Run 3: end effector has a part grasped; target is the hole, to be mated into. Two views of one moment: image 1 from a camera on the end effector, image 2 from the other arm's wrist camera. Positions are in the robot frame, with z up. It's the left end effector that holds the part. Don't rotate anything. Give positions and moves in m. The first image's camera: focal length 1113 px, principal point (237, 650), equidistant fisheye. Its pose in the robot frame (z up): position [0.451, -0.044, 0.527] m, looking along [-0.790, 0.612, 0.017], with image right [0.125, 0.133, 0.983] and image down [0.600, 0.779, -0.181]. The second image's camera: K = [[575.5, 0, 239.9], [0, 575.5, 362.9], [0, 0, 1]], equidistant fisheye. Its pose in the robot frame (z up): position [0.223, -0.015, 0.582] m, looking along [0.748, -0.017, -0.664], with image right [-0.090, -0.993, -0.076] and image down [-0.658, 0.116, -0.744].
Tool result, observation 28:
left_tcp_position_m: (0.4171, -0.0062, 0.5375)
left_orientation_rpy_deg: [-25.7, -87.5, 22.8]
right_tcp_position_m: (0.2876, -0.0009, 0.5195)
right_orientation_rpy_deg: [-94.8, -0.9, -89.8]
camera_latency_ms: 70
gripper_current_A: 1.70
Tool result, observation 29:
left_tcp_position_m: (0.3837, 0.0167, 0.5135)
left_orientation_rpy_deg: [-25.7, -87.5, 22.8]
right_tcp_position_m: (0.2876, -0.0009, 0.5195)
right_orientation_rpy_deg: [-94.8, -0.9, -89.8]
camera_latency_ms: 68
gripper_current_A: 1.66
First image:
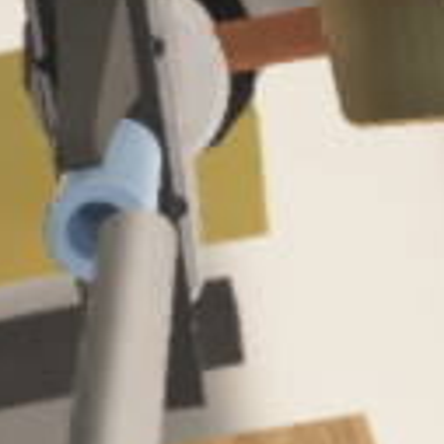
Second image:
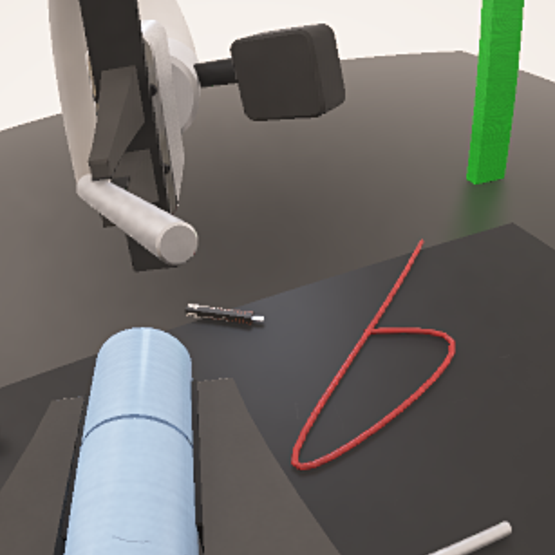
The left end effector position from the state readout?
(0.3837, 0.0167, 0.5135)
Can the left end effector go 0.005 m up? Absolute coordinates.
(0.3837, 0.0167, 0.5185)
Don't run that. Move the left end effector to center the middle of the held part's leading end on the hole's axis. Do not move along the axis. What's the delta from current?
(-0.0007, 0.0067, -0.0079)
